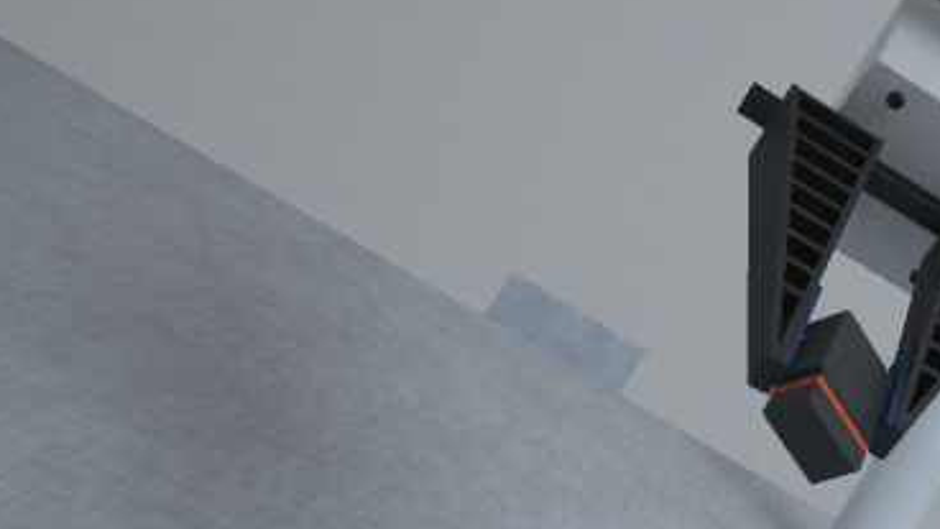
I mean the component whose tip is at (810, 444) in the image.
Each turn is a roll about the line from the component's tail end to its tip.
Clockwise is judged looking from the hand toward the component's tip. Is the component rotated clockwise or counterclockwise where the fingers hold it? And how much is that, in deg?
30° counterclockwise

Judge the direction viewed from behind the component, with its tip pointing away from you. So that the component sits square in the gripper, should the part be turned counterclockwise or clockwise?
clockwise

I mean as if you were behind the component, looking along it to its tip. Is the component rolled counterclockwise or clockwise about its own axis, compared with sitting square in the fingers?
counterclockwise

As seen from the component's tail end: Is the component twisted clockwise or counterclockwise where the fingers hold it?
counterclockwise
